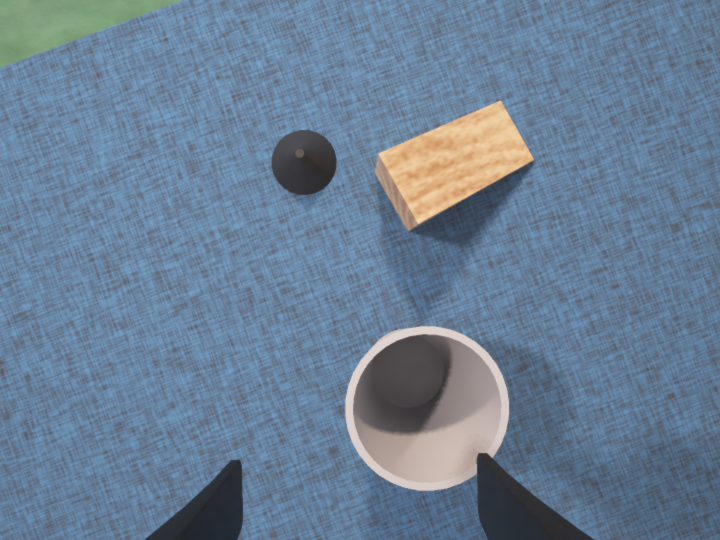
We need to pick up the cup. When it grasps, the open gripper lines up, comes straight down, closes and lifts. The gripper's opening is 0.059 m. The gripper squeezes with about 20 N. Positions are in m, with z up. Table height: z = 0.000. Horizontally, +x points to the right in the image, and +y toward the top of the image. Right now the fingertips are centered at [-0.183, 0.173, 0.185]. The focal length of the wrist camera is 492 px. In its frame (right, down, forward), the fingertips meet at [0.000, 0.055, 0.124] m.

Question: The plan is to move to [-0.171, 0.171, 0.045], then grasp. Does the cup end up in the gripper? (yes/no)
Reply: yes
